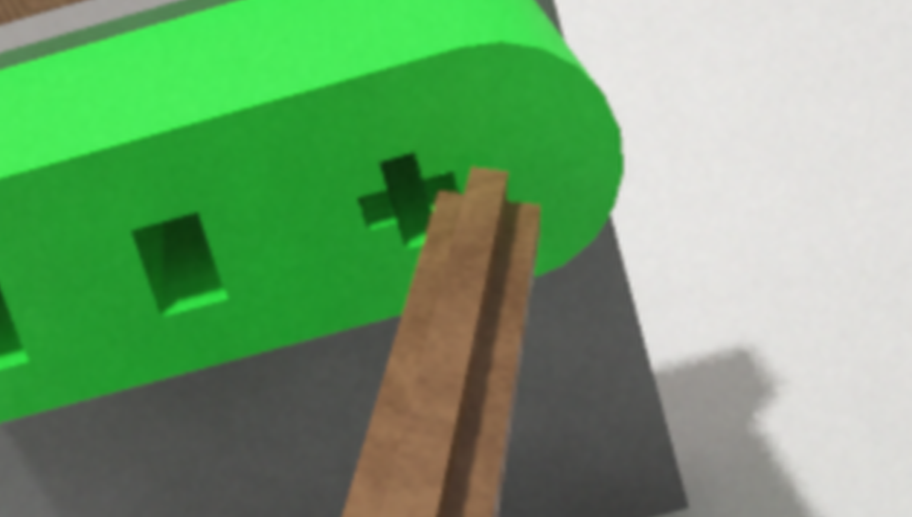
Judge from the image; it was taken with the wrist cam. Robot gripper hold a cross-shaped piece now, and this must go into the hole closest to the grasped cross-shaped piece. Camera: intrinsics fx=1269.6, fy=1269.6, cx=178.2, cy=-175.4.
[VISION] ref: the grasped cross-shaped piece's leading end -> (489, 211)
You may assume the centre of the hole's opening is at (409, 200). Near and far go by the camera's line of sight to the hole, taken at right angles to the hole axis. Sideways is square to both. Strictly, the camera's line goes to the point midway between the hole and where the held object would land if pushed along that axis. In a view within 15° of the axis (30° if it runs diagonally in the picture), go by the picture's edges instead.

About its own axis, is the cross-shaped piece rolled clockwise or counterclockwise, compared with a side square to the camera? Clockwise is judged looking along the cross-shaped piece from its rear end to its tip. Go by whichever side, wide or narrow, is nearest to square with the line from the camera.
Counterclockwise
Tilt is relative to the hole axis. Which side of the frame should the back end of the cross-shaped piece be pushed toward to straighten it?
Right
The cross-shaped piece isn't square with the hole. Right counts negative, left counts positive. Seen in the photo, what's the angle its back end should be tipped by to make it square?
-19°
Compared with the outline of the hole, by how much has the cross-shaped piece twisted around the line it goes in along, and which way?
Clockwise, 15°.
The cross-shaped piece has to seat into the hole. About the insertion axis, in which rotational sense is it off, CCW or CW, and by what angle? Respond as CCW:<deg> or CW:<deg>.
CW:15
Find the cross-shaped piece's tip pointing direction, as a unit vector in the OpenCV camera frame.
[0.34, -0.25, 0.91]
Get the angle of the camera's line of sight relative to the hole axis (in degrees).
30°
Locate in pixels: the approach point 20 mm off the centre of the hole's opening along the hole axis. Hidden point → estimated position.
(455, 336)
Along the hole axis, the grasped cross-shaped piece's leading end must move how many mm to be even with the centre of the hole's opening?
2.4 mm
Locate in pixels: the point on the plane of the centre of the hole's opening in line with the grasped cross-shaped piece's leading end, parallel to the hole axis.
(483, 197)
